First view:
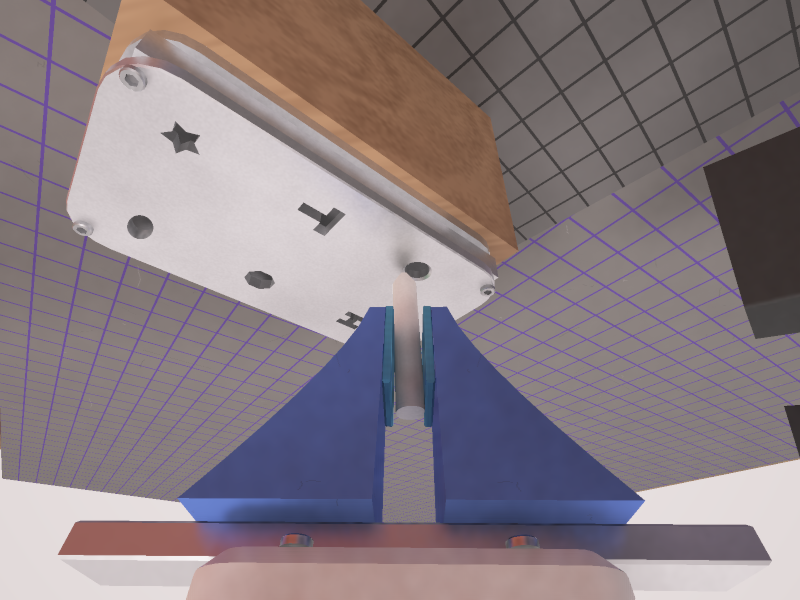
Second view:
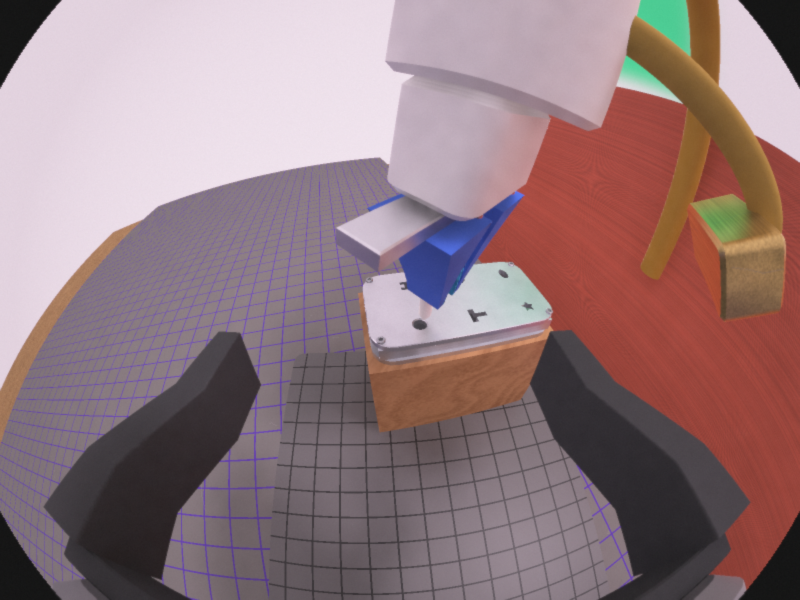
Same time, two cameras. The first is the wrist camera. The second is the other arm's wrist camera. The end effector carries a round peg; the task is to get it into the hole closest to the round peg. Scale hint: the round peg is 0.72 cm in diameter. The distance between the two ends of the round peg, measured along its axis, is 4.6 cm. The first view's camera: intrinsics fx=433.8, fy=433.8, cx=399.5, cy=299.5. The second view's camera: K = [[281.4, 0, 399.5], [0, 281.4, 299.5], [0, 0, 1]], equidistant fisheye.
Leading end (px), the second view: [424, 318]
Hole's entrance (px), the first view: [417, 271]
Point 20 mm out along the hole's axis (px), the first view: [418, 325]
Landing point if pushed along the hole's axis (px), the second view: [424, 319]
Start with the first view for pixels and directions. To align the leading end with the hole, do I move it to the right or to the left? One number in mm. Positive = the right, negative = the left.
4
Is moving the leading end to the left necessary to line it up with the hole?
No
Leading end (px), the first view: [403, 275]
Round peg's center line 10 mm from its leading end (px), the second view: [425, 305]
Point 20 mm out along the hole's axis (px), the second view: [421, 296]
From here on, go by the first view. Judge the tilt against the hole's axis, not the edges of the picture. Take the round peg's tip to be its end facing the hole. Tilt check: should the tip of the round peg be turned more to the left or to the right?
right
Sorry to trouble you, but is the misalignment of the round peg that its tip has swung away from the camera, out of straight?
Yes
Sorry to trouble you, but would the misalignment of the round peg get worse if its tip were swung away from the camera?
Yes
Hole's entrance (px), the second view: [420, 323]
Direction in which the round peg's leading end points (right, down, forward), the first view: [-0.03, -0.75, 0.67]
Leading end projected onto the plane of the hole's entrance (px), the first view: [403, 272]
